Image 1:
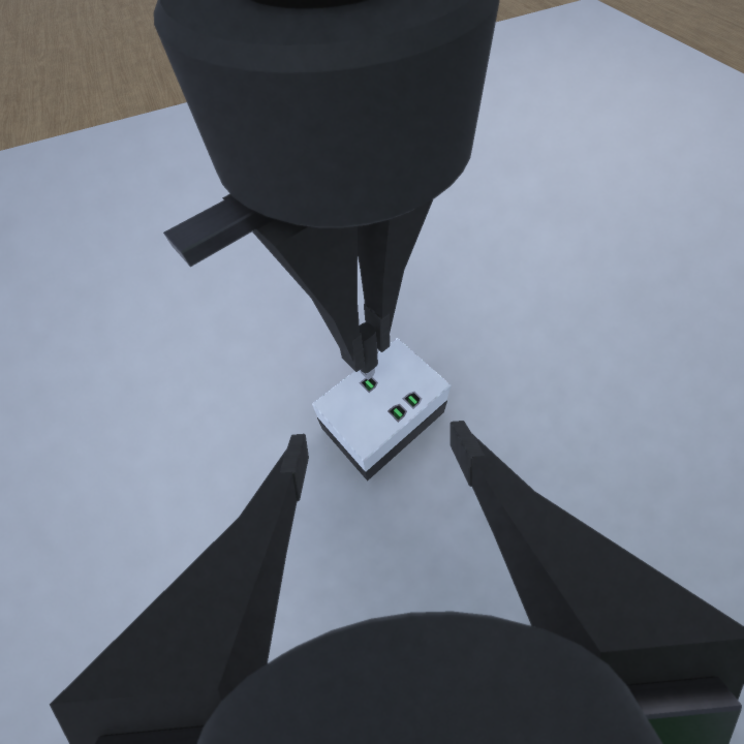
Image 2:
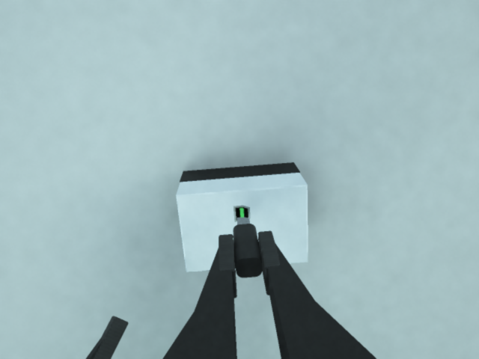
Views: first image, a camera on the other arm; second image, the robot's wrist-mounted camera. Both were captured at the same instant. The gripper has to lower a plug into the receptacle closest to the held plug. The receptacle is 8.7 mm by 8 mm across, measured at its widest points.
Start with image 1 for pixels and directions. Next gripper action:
It's lined up and straight, so slide it straight in.
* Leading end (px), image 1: (368, 373)
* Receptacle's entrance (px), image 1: (369, 383)
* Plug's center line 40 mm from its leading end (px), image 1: (364, 340)
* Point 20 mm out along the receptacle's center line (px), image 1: (367, 369)
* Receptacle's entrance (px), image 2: (242, 213)
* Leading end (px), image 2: (243, 223)
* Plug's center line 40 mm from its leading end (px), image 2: (247, 258)
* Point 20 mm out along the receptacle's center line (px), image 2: (243, 227)
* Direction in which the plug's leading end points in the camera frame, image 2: [-0.04, -0.32, 0.95]
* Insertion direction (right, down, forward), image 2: [-0.04, -0.32, 0.95]
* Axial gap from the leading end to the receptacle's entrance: 14.5 mm
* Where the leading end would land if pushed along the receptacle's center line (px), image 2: (242, 213)
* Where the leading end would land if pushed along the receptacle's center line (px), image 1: (369, 383)
